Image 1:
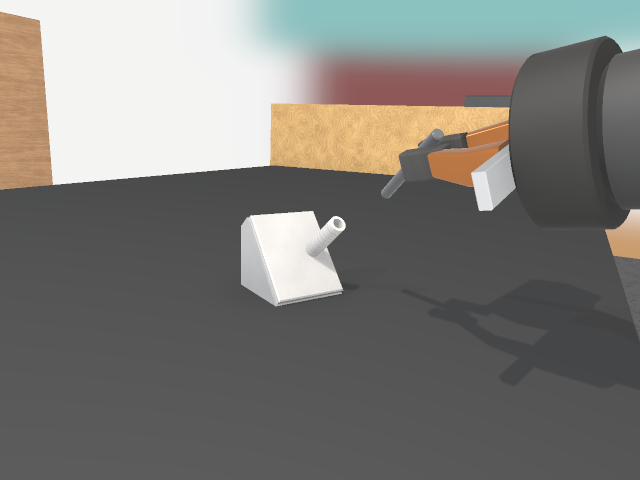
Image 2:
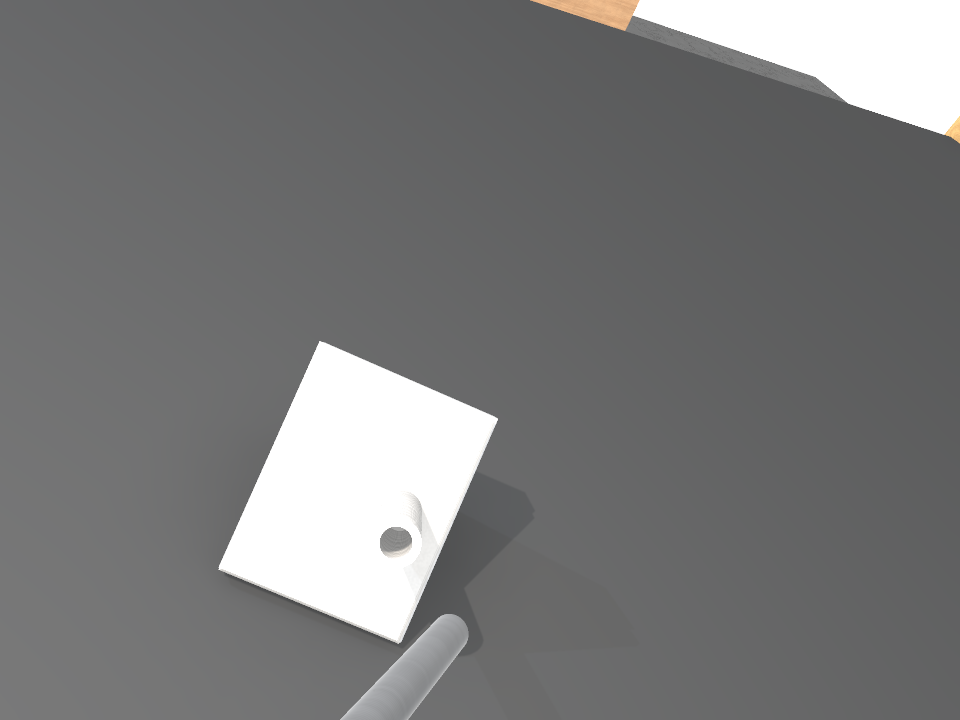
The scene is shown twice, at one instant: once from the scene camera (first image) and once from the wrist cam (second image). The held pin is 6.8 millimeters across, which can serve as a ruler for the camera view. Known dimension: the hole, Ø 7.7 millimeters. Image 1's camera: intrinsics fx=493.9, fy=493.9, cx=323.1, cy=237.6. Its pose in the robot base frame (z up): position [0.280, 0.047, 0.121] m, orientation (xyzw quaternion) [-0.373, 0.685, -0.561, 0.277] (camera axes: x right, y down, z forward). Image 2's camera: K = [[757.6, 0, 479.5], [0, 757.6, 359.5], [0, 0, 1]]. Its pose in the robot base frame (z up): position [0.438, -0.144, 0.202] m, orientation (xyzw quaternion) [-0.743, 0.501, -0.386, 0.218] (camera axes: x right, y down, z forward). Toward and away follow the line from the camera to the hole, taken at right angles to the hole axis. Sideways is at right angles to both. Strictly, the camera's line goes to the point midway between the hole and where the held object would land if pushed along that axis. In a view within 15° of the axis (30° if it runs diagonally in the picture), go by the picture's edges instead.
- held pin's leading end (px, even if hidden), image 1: [385, 194]
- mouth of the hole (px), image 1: [338, 223]
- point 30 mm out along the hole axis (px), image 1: [360, 200]
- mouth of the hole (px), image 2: [396, 543]
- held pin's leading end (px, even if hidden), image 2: [451, 631]
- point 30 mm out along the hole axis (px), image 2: [390, 578]
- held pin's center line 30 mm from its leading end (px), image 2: [393, 699]
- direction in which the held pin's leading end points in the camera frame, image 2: [0.24, 0.02, 0.97]
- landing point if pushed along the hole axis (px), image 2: [445, 572]
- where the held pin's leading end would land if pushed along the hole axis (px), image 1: [354, 224]

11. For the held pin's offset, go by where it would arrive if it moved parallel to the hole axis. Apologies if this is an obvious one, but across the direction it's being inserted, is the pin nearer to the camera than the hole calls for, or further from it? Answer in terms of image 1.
further

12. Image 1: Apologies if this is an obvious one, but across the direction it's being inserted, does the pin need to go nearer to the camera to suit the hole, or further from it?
nearer

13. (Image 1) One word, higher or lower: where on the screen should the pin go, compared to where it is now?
higher

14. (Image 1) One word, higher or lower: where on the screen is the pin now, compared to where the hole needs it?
lower

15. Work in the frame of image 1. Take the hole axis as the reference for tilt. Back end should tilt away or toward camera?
away

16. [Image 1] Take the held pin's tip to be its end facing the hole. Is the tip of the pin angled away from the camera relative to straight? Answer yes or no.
yes

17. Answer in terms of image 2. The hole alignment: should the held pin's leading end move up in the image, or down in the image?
up

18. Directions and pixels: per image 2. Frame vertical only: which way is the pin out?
Toward the bottom
